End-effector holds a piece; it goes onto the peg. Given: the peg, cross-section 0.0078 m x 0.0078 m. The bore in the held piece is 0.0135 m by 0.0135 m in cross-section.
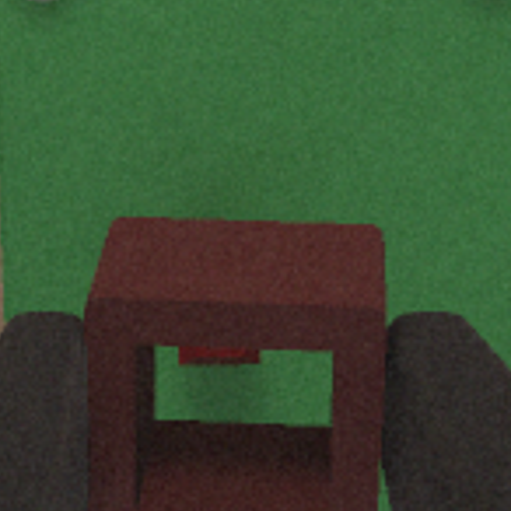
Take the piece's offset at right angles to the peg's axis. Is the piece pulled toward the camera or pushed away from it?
pulled
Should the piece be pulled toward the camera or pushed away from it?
pushed
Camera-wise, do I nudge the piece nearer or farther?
farther
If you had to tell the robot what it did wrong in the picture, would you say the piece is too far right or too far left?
I'd say it's too far right.
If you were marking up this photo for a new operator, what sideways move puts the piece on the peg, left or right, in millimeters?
Left, 2 mm
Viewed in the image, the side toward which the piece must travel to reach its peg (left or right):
Left
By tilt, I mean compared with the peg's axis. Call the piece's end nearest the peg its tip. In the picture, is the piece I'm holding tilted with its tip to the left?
No
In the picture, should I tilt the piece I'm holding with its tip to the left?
Yes
